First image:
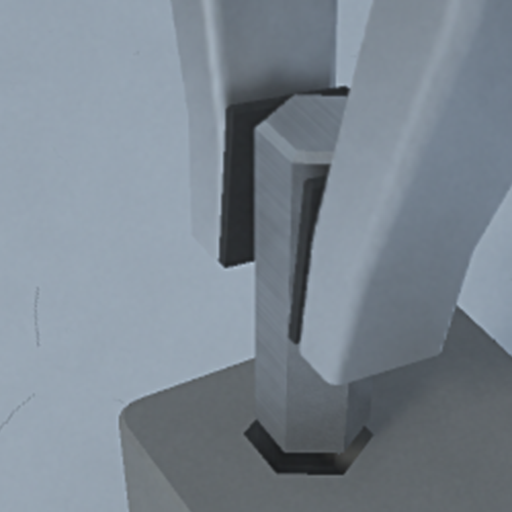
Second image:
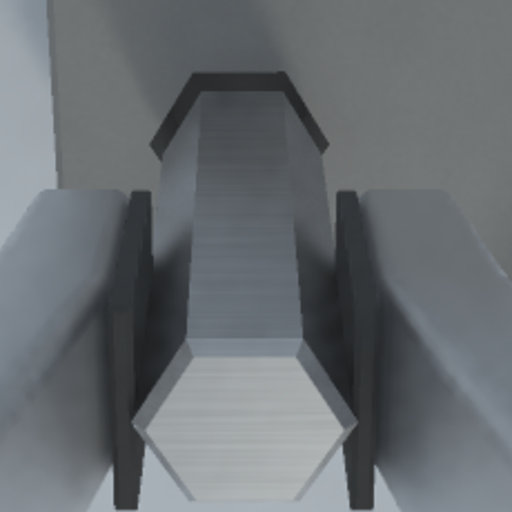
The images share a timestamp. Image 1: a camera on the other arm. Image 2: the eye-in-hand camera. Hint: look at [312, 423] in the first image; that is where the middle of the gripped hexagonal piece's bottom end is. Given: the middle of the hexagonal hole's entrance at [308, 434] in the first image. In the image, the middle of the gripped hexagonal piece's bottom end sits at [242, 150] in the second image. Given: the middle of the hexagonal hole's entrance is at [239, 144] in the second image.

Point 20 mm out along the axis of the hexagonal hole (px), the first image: [313, 324]
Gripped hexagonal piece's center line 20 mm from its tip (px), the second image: [243, 246]
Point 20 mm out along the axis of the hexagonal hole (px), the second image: [239, 237]
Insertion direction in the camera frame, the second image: [-0.01, -0.38, 0.93]
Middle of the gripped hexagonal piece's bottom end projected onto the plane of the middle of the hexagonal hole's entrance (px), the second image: [242, 141]
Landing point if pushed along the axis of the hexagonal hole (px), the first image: [311, 434]
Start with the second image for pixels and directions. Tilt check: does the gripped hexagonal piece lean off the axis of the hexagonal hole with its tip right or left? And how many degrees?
0°
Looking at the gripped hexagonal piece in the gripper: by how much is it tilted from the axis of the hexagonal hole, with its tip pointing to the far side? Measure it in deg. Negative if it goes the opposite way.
0
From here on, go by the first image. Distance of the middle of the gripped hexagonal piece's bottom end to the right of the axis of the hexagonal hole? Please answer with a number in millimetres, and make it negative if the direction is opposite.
0.4
